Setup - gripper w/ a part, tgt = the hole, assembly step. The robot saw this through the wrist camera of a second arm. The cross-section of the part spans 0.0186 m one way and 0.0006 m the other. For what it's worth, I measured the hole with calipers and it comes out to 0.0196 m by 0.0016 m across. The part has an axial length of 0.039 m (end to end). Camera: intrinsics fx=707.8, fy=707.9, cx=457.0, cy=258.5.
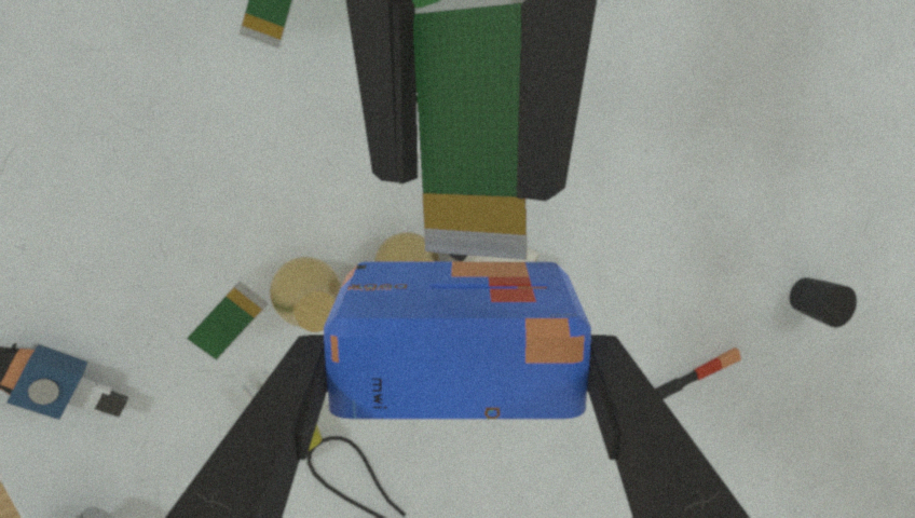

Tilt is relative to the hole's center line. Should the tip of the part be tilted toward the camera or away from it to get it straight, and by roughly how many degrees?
Away from the camera, 4°
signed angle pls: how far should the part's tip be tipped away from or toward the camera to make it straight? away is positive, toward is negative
+4°
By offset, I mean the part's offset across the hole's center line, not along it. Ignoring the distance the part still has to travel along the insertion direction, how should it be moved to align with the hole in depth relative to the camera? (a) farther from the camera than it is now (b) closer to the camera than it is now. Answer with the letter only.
a
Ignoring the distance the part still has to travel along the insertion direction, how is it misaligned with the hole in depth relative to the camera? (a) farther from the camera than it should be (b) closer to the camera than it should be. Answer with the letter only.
b
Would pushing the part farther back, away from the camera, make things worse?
No
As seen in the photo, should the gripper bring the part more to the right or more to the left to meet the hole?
It should bring it more to the right.
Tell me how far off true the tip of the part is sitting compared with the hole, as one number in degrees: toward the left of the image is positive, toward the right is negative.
-3°
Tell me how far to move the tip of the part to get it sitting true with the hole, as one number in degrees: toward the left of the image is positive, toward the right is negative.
3°
